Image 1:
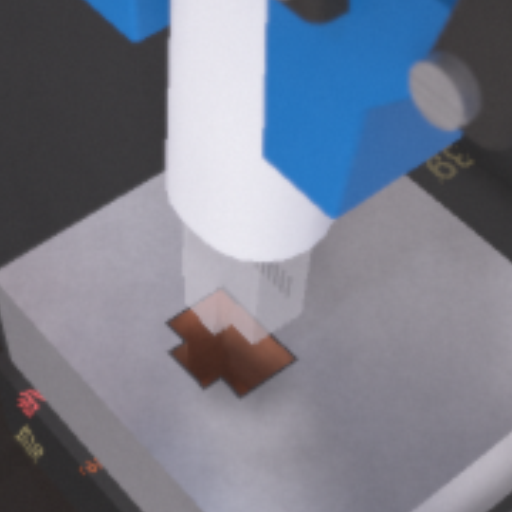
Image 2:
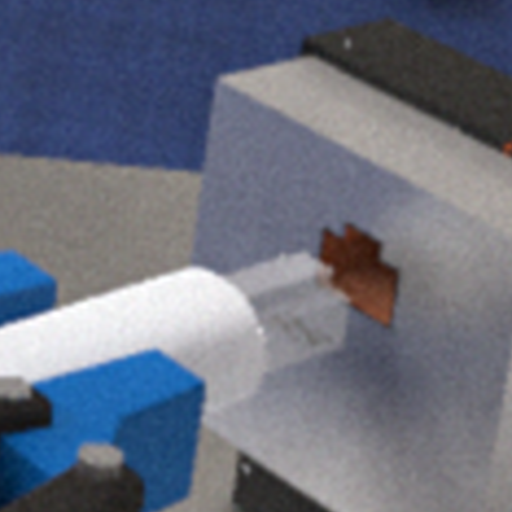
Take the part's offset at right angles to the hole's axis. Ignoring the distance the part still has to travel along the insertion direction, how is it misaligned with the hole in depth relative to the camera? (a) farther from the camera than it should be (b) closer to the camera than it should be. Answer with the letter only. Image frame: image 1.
a

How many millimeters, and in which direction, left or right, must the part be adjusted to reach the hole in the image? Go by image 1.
1.1 mm, left

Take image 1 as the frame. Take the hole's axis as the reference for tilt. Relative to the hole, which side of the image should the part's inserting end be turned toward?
Right

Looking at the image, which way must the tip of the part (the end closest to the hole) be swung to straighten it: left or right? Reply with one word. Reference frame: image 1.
right
